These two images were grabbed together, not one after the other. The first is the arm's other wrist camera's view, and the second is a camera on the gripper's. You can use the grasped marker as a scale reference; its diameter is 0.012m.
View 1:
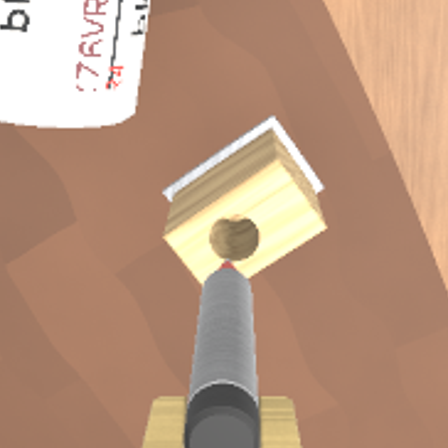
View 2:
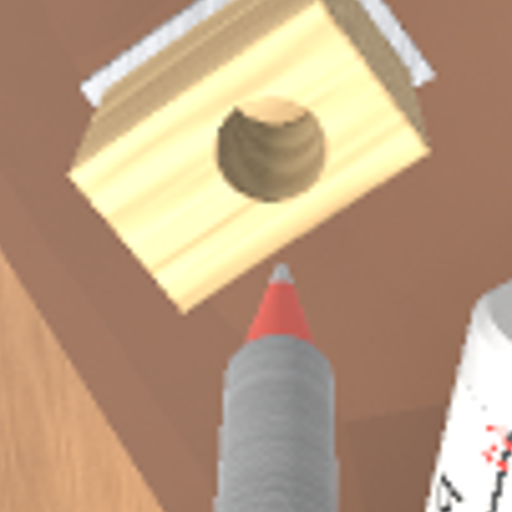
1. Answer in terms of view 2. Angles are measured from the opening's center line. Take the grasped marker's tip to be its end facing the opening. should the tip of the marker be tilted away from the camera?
yes

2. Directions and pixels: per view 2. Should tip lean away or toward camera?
away

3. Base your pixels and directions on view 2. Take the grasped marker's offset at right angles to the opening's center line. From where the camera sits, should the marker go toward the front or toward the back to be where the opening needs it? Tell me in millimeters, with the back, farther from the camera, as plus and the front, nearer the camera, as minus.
-5.3 mm

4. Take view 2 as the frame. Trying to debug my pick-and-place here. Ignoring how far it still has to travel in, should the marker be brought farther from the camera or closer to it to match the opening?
Closer
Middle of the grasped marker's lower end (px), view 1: (227, 260)
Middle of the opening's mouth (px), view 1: (234, 238)
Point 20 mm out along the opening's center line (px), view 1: (234, 261)
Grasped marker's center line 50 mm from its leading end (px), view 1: (225, 323)
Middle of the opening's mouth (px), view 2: (271, 150)
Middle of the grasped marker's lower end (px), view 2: (281, 267)
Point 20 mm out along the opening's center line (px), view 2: (268, 194)
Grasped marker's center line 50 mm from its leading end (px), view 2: (276, 494)
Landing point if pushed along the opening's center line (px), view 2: (283, 185)
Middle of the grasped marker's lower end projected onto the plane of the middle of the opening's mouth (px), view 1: (228, 222)
